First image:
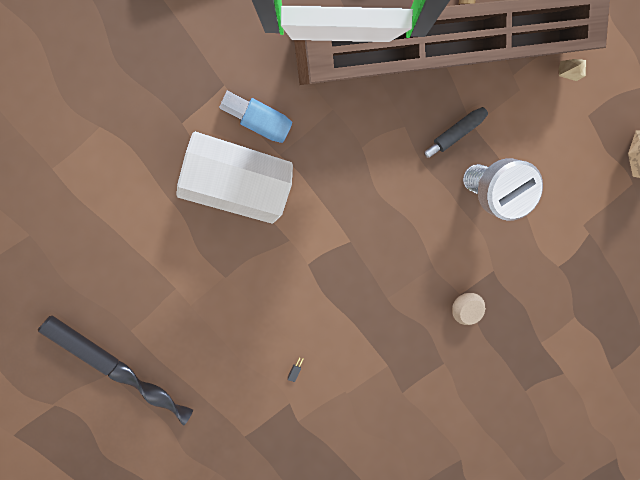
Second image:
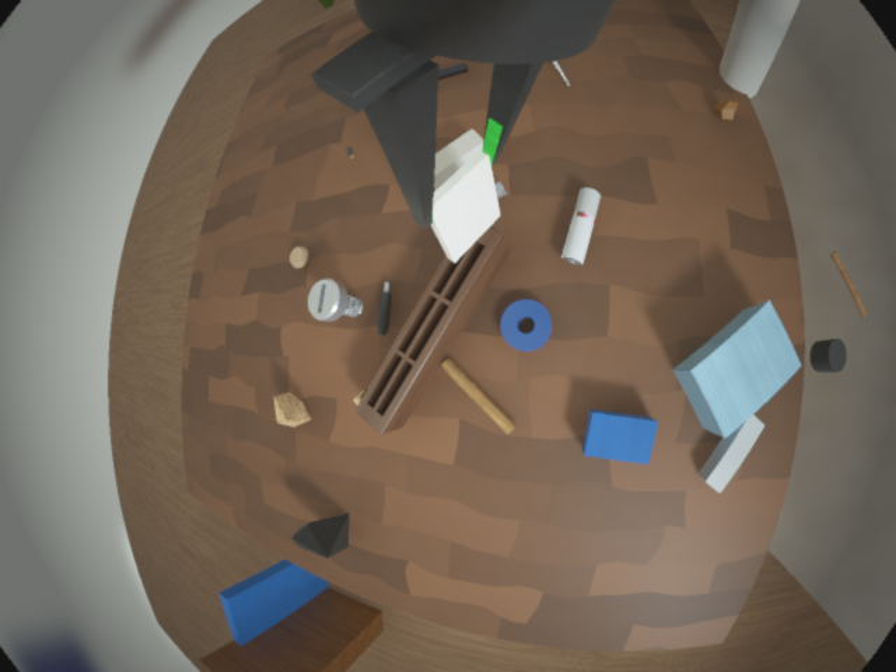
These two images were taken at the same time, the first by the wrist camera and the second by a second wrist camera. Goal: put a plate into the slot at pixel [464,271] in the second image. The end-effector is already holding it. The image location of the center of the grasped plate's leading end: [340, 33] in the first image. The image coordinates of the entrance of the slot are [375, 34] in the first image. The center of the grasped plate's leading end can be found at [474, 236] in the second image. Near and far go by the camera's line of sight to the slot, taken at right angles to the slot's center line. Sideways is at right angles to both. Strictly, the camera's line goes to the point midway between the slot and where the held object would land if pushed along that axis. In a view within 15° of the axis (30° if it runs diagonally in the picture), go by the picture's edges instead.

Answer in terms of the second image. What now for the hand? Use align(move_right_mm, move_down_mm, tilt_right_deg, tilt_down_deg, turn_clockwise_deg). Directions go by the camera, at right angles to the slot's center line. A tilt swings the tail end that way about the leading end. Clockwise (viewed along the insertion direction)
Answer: align(-13.7, 20.0, -6, 10, -8)

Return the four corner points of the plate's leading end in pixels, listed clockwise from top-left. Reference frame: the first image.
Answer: [291, 25], [389, 27], [388, 42], [291, 39]

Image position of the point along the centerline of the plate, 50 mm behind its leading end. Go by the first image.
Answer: [345, 21]

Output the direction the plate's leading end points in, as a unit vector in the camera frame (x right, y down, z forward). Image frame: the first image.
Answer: [0.01, -0.33, 0.94]

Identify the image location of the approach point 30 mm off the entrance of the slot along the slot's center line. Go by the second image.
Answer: [451, 259]

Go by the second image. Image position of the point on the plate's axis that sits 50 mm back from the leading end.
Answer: [460, 192]

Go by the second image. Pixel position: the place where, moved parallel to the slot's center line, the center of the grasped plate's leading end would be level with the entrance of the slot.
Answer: [481, 244]

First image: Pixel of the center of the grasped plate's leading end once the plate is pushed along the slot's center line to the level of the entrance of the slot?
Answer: [332, 38]
